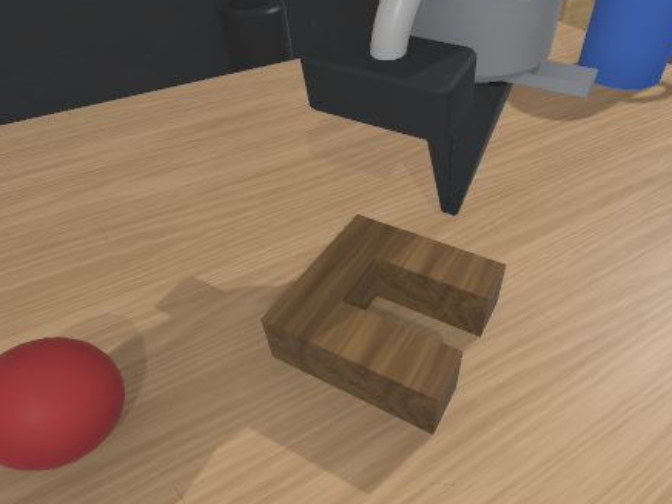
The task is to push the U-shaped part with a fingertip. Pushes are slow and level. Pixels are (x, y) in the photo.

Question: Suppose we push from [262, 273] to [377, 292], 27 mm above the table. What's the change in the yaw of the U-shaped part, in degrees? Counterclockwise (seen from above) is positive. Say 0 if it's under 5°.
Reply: 0
